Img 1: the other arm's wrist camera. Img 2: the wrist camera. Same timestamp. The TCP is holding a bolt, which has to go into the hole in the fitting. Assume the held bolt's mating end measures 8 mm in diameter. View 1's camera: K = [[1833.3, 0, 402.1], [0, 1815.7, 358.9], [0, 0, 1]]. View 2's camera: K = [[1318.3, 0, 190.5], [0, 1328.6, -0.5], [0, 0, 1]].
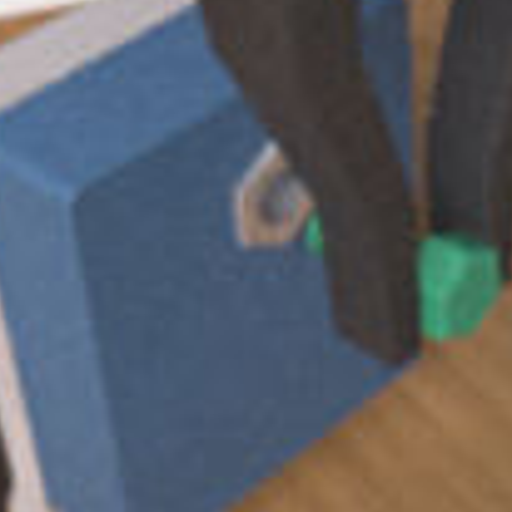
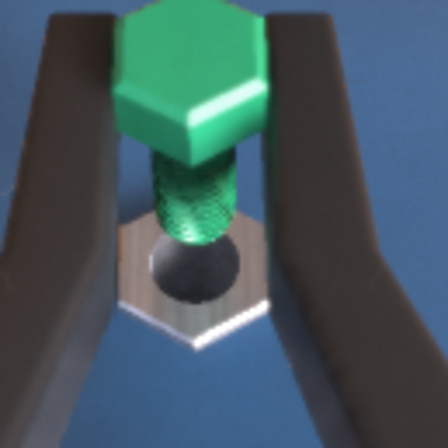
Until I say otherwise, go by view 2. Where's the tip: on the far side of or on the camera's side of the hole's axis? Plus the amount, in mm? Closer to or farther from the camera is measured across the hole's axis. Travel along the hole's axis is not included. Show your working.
View 2: tip at (195, 209), hole at (194, 262)
View 1: tip at (325, 226), hole at (282, 196)
Let g be the gap along the axis, d the offset away from view 2's camera, and s the offset to the right in view 2
s ≈ 0.0 mm
In view 2 it looks 5.1 mm out along the axis: 0.5 g + 0.87 d = 5.1
In view 1 it looks 7.1 mm out along the axis: 0.81 g + 0.44 d - 0.39 s = 7.1
Solving: g = 8.1 mm, d = 1.2 mm
=> far side, 1.2 mm
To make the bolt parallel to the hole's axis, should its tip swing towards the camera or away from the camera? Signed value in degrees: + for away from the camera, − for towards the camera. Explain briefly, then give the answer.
If it were straight, the bolt would be seen about 32° from end-on
It's seen about 29° from end-on
Its rear end leans 32 - 29 = 3° towards the camera, so its tip points away from the camera
=> -3
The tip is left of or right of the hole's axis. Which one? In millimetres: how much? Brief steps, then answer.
Tip at (195, 209), hole at (194, 262)
Gap along the axis ≈ 8.3 mm
Pushed straight in, it lands at (195, 253)
Its miss has a component of 0.3 px right
Scale that way ≈ 9.77 px/mm
Offset = 0.3 / 9.77 = 0.0 mm
=> 0.0 mm
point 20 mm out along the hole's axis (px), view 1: (387, 254)
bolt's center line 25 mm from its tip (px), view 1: (463, 293)
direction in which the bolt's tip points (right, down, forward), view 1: [-0.75, -0.39, 0.53]
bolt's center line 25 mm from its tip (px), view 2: (189, 58)
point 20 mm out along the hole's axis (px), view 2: (195, 149)
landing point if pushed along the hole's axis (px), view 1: (283, 202)
